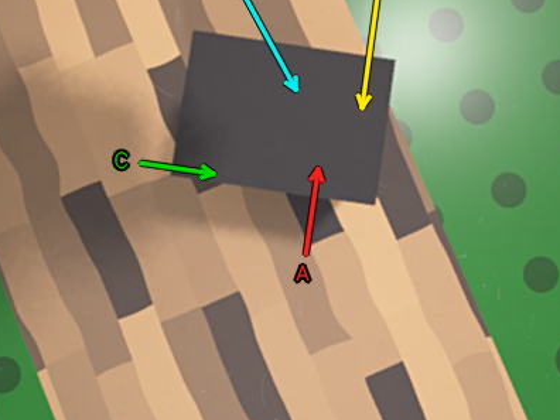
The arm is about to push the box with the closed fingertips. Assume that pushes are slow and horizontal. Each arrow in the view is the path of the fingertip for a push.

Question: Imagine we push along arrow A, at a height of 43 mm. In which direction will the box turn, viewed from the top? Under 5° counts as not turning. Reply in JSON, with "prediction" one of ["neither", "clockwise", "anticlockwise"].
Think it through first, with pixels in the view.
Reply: The push goes from [305, 254] to [318, 168].
In the view, it goes mostly up.
The center of mass is at [283, 126].
The push's line passes right of the center of mass.
Pushing up, right of the center of mass, turns it counterclockwise.
Answer: {"prediction": "anticlockwise"}
